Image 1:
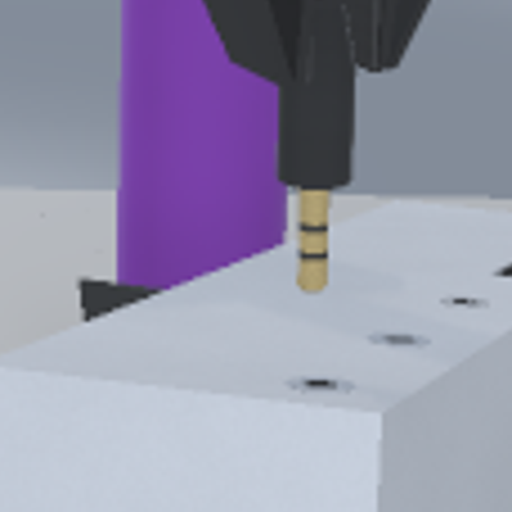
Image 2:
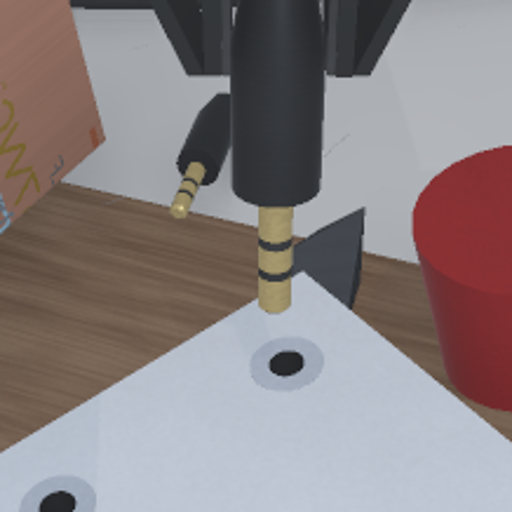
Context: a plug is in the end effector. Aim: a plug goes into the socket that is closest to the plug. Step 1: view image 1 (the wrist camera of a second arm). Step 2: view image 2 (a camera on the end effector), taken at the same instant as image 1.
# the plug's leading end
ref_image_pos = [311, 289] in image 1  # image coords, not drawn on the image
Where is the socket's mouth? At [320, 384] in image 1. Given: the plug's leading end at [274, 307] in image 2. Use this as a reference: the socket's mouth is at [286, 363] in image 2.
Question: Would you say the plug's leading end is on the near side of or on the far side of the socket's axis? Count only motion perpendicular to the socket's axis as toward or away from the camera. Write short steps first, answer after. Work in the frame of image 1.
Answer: Image 1: tip at [311, 289], socket at [320, 384]
Image 2: tip at [274, 307], socket at [286, 363]
Let g be the gap along the axis, d the offset away from image 1's camera, and s the offset to the right in image 1
s ≈ -1.5 mm
In image 1 it looks 11.3 mm out along the axis: 0.98 g + 0.22 d = 11.3
In image 2 it looks 6.0 mm out along the axis: 0.71 g - 0.53 d + 0.46 s = 6.0
Solving: g = 11.0 mm, d = 2.2 mm
Final answer: Far side

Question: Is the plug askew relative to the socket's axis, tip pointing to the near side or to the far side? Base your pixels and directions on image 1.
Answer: Far side
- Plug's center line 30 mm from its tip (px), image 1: [318, 43]
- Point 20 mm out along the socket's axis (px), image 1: [327, 218]
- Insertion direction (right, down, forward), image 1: [-0.07, 0.97, 0.24]
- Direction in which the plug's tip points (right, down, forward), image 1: [-0.09, 0.90, 0.44]
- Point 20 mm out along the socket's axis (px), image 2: [264, 223]
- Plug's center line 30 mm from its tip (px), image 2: [278, 18]
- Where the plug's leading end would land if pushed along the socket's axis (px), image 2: [286, 380]
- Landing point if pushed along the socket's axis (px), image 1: [308, 380]
